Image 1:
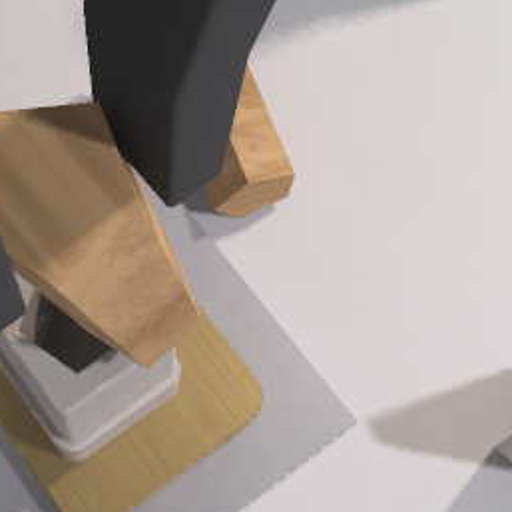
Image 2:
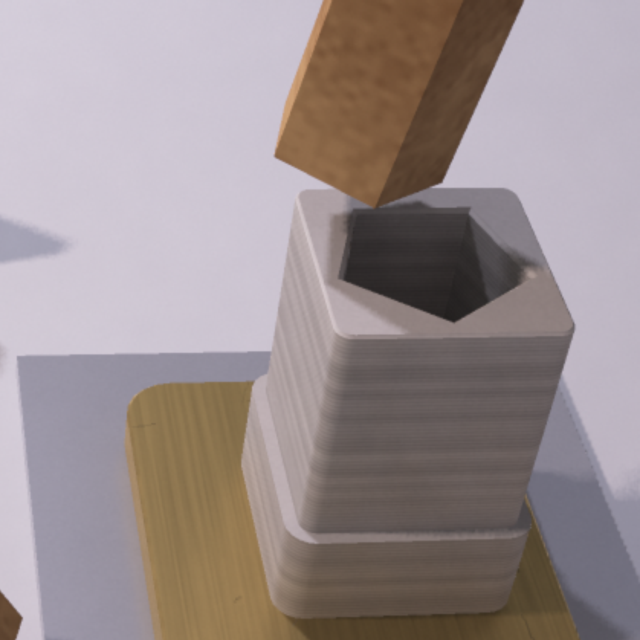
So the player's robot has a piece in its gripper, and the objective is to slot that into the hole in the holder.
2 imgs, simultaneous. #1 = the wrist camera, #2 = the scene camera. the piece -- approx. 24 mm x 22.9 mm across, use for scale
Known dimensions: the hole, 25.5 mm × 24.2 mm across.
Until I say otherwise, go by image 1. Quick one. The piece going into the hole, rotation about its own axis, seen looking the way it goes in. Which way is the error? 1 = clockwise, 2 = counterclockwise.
2

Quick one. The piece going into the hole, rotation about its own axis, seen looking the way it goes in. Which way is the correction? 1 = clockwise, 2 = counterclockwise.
1

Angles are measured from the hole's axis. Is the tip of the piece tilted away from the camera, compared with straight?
Yes

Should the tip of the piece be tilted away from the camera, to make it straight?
No

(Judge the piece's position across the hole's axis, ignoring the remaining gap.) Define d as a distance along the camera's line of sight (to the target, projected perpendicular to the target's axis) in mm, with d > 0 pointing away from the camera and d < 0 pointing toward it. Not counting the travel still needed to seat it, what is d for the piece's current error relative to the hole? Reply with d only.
-3.5

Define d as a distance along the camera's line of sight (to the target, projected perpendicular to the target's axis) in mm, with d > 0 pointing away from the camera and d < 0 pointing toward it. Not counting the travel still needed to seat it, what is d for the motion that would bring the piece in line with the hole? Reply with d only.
3.5

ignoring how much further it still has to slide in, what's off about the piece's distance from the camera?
it's too close

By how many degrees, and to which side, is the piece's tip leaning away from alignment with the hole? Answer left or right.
10 degrees, right

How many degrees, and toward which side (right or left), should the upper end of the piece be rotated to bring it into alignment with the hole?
10° to the right

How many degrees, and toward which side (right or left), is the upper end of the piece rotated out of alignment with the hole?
10° to the left

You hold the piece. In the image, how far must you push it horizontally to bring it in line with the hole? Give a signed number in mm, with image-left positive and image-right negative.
+14.0 mm

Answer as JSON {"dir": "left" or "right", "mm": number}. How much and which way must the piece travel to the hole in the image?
{"dir": "left", "mm": 14.0}
